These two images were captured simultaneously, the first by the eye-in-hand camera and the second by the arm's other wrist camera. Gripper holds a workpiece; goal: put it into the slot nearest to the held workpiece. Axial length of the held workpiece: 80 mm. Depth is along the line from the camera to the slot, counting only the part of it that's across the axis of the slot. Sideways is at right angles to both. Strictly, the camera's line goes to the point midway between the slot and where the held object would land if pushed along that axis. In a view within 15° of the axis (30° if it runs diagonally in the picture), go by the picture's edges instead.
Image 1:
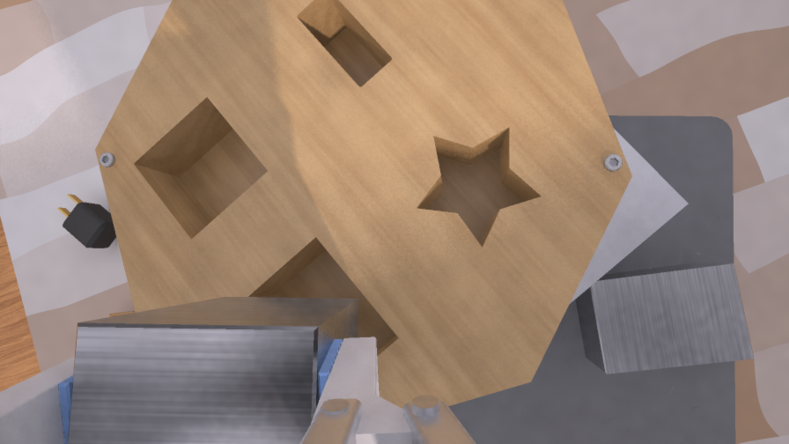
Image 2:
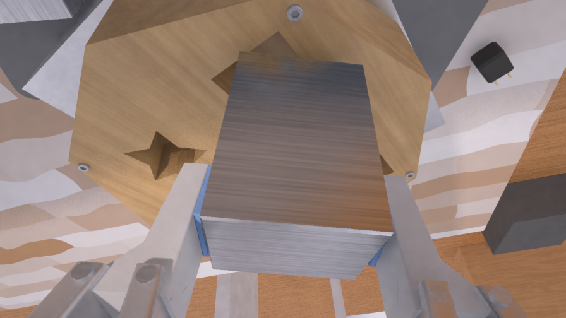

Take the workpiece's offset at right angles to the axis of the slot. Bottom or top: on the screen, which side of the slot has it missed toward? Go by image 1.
bottom

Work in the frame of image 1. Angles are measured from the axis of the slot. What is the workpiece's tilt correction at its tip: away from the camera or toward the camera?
The tip needs 6° toward the camera.

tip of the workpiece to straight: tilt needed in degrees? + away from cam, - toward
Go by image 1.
-6°

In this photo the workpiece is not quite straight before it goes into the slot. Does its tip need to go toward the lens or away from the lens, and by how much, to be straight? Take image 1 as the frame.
Toward the lens, 6°

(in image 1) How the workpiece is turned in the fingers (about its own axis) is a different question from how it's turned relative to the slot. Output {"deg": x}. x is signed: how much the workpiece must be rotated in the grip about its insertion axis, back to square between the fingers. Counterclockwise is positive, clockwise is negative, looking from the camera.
{"deg": 3}

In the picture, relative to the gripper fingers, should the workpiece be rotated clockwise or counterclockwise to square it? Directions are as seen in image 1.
It should be rotated counterclockwise.

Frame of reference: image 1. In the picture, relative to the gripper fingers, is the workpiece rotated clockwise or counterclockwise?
It's rotated clockwise.

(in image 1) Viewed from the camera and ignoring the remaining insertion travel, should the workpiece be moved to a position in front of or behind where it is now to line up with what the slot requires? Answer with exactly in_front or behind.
in_front

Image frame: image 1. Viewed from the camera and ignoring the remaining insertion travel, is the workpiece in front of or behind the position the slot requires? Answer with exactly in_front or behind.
behind

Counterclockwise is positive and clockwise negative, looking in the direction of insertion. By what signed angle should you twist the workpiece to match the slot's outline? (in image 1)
-49°

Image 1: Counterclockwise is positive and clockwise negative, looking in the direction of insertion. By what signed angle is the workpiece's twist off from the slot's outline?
+49°

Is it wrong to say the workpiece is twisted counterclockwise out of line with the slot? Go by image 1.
No
